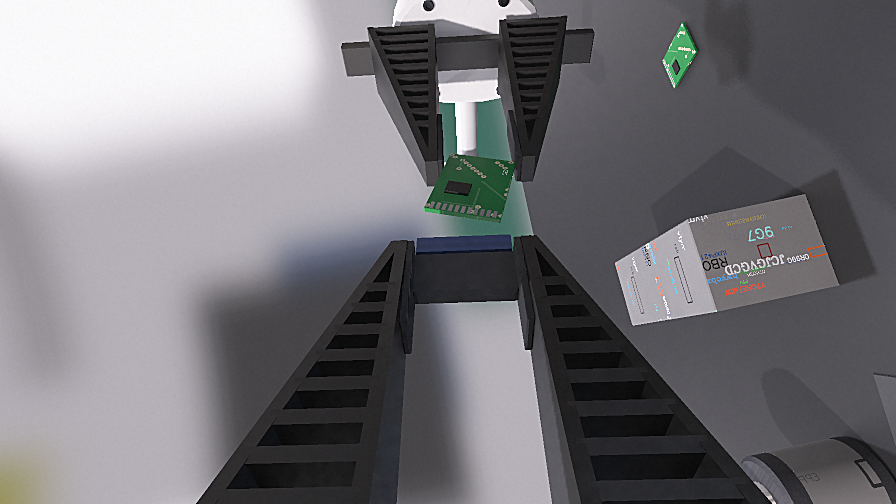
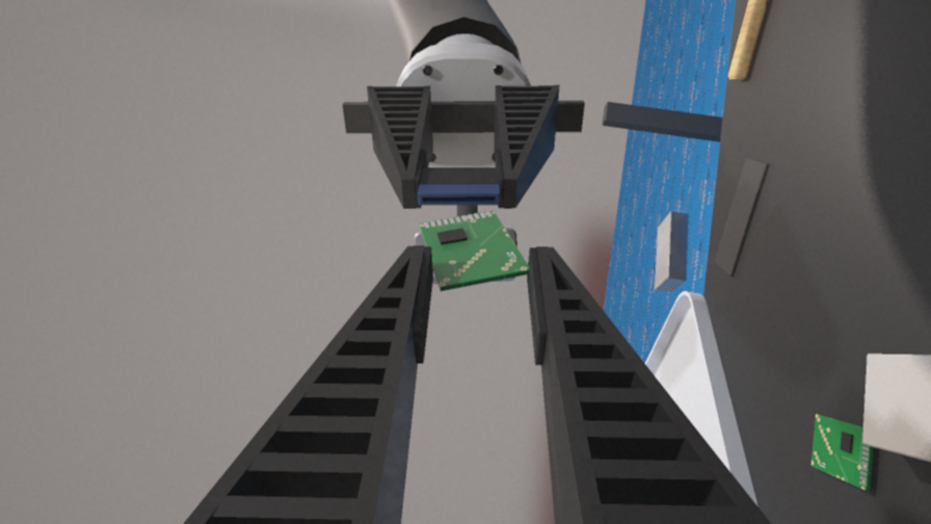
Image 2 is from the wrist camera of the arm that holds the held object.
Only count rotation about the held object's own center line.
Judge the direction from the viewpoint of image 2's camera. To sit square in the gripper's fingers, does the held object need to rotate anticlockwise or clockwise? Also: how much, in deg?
Clockwise, 4 degrees
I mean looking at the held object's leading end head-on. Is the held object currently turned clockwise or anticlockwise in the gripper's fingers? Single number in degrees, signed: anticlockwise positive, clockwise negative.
-4
